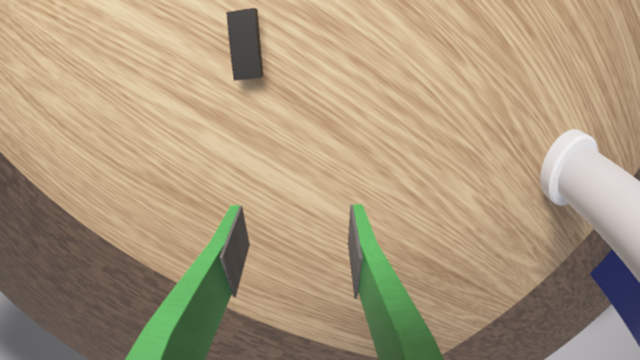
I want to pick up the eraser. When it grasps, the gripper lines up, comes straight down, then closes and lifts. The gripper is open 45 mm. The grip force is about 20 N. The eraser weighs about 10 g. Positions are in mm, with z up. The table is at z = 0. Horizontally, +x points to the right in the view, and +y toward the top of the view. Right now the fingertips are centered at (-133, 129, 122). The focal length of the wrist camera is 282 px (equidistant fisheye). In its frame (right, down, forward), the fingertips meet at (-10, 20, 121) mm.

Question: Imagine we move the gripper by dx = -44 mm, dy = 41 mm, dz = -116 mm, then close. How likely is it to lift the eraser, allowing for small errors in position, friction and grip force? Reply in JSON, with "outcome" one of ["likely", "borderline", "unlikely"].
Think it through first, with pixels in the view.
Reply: Open fingertips: (220, 88) and (276, 85)
Their height above the table: 6 mm
Way in: clear.
The fingers overlap it by 6 mm from their tips.
Width at the pads: 20 mm
Once gripped, the pads press on it head-on.
Weight: about 10 g
Center of mass: (245, 44), 25 mm horizontally from the middle of where it's gripped
The pads can hold that.
Answer: {"outcome": "likely"}

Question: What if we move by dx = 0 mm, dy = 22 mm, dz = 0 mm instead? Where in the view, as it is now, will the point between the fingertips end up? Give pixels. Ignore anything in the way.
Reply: (294, 182)
